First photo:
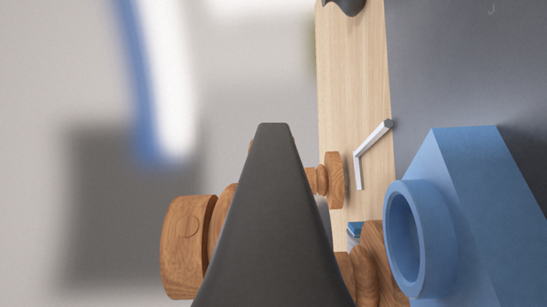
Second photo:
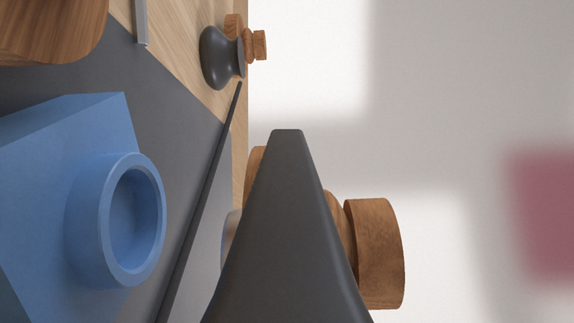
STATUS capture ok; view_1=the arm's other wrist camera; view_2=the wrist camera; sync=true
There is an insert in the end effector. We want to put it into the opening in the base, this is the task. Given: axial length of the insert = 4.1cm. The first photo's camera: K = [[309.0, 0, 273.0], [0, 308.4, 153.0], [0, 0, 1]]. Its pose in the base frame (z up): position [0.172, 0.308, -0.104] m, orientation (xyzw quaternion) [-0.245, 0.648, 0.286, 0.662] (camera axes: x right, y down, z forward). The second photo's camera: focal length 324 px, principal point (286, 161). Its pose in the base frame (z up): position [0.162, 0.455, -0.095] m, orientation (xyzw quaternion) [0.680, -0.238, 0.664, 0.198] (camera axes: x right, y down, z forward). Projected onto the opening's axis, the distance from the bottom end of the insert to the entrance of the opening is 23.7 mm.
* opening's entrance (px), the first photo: (400, 236)
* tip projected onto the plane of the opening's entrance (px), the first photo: (414, 237)
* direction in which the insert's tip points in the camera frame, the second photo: [-1.00, 0.05, 0.04]
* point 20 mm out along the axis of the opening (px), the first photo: (334, 239)
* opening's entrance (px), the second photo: (140, 217)
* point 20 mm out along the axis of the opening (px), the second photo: (214, 214)
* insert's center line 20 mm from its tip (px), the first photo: (254, 242)
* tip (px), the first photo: (327, 240)
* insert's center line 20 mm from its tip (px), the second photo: (306, 253)
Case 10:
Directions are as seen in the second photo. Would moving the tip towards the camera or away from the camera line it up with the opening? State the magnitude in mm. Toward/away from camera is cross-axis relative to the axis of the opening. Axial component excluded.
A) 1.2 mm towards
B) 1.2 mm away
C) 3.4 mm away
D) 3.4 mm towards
D
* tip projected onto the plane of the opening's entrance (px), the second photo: (143, 259)
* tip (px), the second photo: (231, 256)
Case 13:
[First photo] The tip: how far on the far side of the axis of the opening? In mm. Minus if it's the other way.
-11.5
